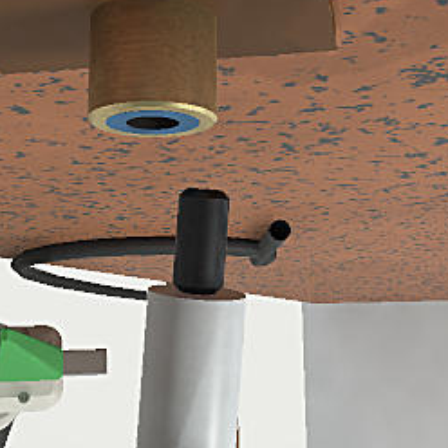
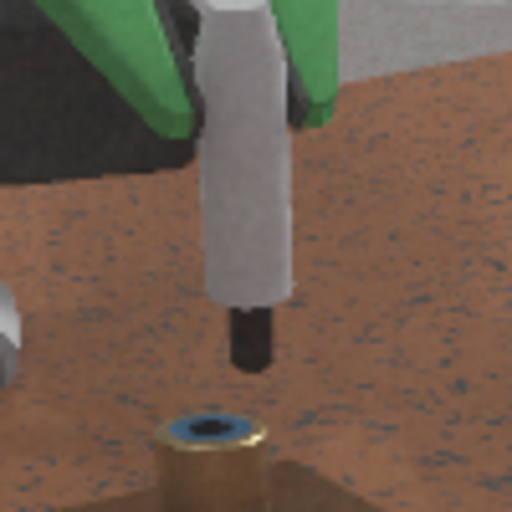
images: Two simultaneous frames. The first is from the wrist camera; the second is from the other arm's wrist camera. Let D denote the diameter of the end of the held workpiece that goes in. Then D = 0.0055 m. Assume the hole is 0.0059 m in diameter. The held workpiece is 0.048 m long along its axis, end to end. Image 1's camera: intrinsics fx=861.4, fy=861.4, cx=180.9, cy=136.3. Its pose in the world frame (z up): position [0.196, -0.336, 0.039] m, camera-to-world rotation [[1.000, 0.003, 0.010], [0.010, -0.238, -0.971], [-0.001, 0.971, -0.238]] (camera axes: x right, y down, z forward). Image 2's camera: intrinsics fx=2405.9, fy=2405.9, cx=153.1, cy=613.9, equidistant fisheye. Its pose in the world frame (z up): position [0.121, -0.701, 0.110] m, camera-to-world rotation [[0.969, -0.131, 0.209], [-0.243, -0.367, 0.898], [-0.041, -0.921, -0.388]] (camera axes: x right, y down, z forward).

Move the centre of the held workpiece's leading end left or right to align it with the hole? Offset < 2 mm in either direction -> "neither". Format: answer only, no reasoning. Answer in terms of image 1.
Left

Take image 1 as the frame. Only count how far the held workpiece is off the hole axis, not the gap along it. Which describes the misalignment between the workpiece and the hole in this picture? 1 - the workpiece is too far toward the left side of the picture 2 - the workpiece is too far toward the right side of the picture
2

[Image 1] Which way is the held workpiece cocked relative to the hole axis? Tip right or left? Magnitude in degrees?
Right, 4°

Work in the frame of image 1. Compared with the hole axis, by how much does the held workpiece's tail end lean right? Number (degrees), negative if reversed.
-4

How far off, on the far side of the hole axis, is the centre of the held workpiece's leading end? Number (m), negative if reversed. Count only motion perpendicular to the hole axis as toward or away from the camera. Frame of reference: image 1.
0.000

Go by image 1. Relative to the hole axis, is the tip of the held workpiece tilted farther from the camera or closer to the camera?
Closer
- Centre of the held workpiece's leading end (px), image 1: (204, 189)
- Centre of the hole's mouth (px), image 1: (152, 122)
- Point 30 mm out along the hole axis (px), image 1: (150, 409)
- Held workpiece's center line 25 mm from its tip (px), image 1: (187, 423)
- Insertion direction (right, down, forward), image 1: [0.00, -0.97, 0.24]
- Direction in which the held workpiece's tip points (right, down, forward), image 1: [0.07, -1.00, 0.03]
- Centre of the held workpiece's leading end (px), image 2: (252, 366)
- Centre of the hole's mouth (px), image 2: (210, 428)
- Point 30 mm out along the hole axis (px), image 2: (202, 191)
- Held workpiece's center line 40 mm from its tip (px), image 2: (239, 67)
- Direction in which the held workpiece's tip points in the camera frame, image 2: [0.06, 0.81, 0.58]
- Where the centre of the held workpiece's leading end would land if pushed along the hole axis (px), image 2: (254, 422)
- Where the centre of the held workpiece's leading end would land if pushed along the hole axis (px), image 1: (204, 122)

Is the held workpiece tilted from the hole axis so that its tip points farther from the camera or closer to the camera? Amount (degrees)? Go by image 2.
Farther, 13°

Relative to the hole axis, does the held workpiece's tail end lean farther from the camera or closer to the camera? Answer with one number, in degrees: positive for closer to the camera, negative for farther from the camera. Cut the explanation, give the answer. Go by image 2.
13
